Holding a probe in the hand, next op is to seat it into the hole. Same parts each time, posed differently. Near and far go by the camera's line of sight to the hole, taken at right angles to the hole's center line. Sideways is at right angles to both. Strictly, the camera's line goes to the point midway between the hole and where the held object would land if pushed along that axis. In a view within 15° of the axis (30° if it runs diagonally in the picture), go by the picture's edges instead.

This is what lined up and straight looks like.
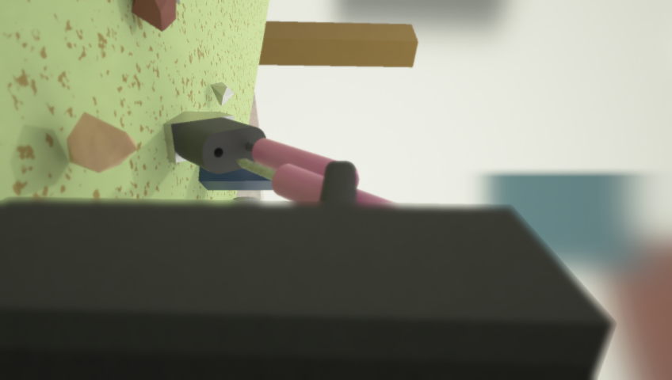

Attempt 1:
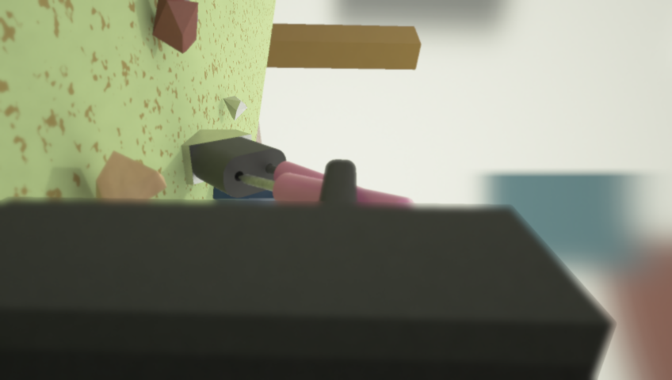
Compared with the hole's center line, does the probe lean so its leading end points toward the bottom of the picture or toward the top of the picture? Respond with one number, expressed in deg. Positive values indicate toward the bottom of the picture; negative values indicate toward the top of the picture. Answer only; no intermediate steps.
6
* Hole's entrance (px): (239, 176)

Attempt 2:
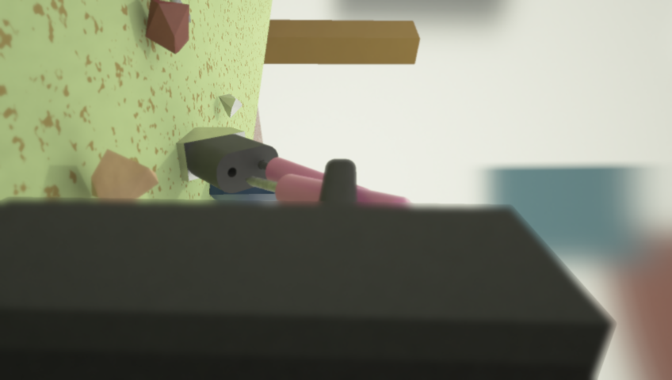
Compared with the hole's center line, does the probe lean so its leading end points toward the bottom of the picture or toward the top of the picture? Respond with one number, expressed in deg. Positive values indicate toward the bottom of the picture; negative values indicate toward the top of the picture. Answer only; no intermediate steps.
5
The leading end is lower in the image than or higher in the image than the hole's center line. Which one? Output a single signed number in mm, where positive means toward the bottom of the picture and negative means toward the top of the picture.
0.3
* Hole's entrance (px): (232, 172)

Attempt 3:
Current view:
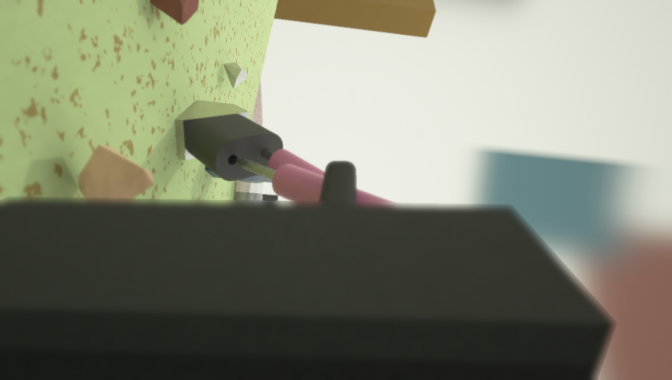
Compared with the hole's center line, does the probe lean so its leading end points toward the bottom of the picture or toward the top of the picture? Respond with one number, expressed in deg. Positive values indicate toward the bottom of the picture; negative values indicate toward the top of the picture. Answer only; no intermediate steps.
7
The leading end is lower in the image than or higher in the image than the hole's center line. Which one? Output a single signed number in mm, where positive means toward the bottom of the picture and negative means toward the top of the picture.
-0.8
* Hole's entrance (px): (232, 159)

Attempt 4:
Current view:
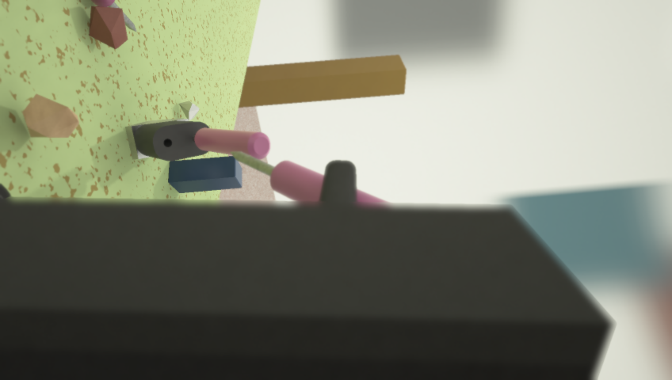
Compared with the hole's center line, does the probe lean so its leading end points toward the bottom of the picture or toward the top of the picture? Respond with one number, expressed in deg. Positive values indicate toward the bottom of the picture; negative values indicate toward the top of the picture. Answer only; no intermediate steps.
-10
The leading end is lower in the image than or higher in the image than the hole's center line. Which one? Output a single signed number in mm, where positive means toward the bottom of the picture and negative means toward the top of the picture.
-0.2
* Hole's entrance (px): (167, 142)

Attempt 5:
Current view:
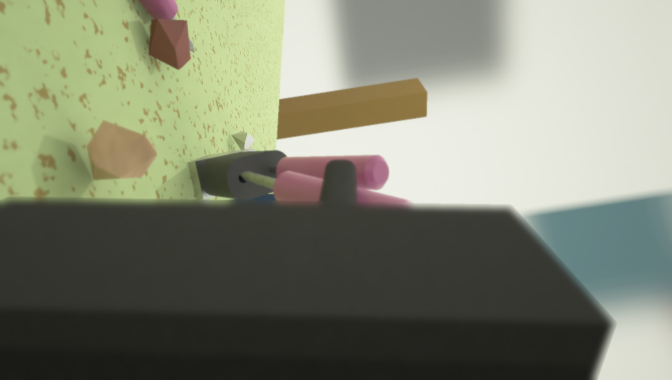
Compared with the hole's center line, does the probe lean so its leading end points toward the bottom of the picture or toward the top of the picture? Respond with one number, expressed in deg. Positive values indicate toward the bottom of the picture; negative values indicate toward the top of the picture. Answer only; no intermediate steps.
-8
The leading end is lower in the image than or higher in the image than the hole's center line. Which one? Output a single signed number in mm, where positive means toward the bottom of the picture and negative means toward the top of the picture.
-1.7
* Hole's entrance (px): (243, 177)

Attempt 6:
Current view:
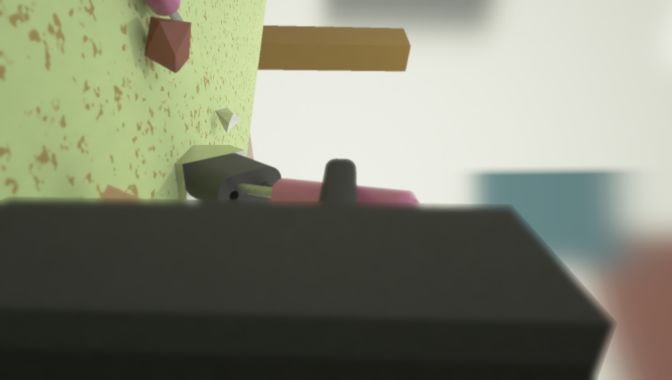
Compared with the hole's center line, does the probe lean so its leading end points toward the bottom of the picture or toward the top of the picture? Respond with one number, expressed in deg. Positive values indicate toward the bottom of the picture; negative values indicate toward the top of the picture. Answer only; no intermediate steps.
9
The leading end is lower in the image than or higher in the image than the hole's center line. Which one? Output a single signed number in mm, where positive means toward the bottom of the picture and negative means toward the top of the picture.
-3.2
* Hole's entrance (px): (234, 195)

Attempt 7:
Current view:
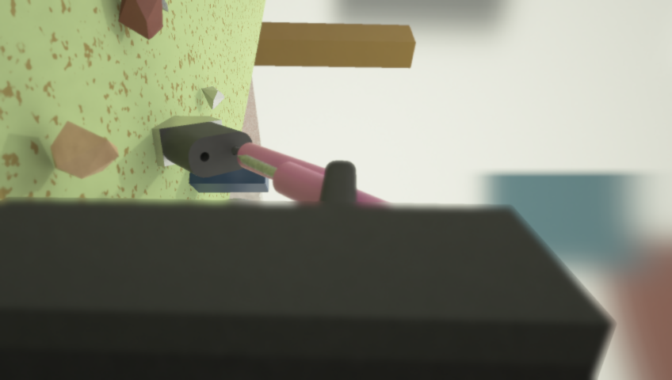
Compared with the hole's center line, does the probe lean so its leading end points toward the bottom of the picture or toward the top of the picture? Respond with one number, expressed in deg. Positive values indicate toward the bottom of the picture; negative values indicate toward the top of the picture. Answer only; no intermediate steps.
-2
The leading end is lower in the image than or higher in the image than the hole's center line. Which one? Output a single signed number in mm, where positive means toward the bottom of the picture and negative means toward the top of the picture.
-6.0
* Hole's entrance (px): (204, 156)
